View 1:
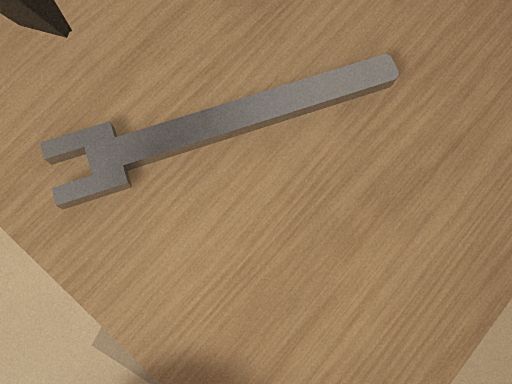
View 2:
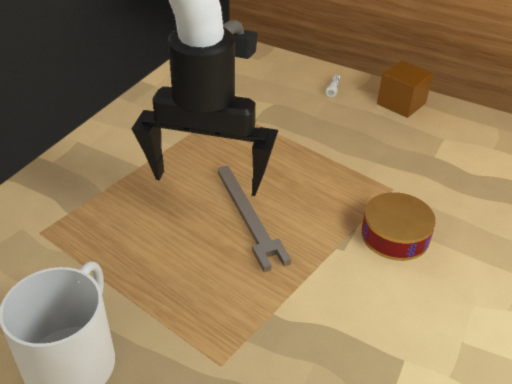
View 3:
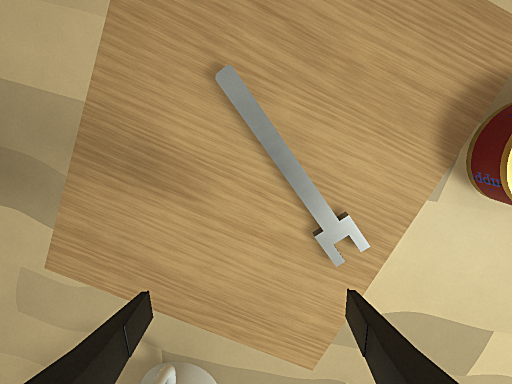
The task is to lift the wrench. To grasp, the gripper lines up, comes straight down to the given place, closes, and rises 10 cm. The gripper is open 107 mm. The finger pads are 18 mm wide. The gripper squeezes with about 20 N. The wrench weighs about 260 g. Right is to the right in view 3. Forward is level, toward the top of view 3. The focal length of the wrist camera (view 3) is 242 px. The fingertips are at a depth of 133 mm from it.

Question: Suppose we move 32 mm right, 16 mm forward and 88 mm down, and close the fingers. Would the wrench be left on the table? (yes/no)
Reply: yes
